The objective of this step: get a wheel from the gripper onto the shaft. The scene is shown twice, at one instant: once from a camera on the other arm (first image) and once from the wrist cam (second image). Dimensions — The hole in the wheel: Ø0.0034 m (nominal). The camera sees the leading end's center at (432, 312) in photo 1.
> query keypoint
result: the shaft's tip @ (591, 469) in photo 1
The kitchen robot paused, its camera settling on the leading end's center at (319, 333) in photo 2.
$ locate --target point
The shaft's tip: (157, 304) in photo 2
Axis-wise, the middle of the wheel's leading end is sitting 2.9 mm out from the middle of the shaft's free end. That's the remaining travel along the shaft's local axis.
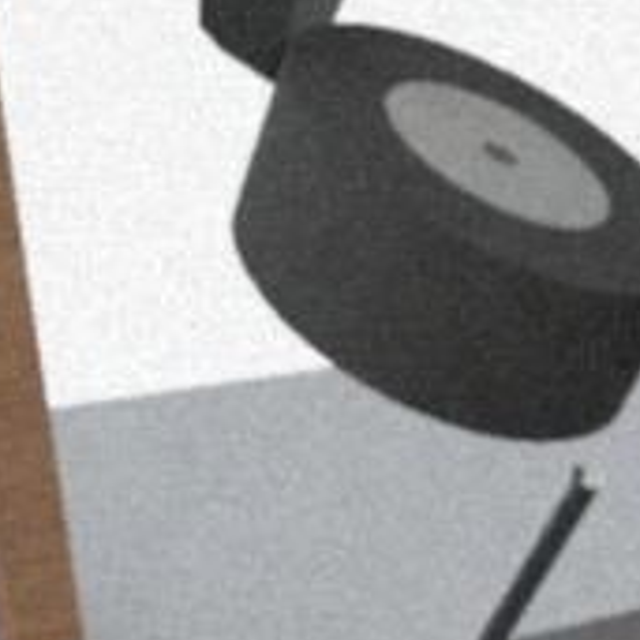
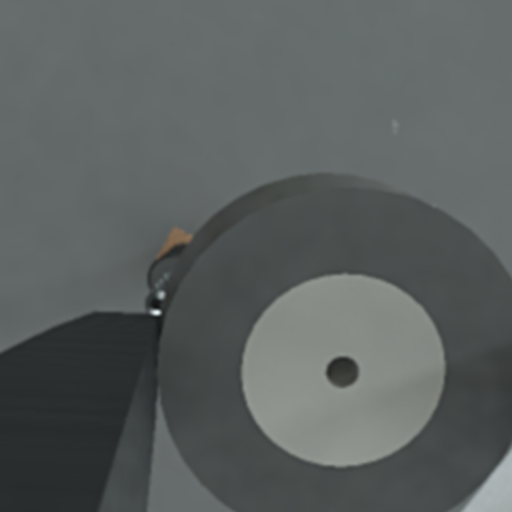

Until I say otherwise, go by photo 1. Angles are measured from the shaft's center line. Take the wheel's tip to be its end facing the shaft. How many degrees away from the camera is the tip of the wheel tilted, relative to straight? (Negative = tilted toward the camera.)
-9°
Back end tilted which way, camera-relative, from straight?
Away from the camera.
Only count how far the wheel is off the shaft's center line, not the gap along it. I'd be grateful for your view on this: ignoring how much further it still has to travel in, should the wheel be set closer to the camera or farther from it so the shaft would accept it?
closer
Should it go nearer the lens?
Yes
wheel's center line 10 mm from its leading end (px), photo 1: (476, 208)
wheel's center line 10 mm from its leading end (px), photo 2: (334, 358)
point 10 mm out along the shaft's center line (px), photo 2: (152, 312)
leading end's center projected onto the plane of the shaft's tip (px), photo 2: (316, 330)
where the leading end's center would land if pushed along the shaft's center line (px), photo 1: (420, 337)
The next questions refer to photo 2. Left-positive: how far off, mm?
-19 mm
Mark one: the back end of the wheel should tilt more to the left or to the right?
left
